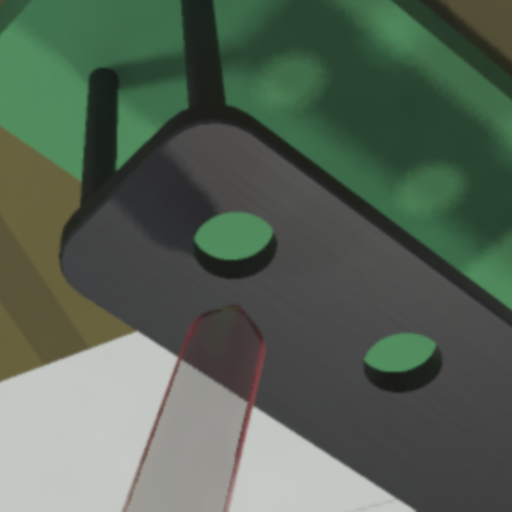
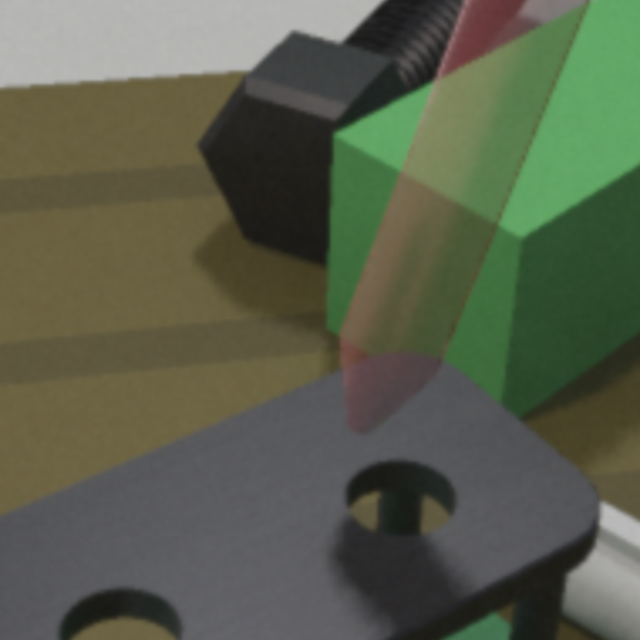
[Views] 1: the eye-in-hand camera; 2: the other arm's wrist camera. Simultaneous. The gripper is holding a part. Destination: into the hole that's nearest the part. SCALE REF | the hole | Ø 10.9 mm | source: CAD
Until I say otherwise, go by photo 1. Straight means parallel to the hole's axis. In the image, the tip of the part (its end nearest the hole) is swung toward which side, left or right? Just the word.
right

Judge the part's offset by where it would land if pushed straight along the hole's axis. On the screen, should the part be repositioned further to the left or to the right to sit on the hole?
It should be repositioned further to the right.

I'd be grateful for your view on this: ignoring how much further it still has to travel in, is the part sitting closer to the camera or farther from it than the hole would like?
farther

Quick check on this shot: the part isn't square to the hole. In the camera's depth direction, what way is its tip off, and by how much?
Away from the camera, 15°

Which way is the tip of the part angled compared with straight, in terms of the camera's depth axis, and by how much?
Away from the camera, 15°

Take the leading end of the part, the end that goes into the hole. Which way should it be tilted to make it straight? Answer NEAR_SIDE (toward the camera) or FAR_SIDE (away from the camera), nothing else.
NEAR_SIDE
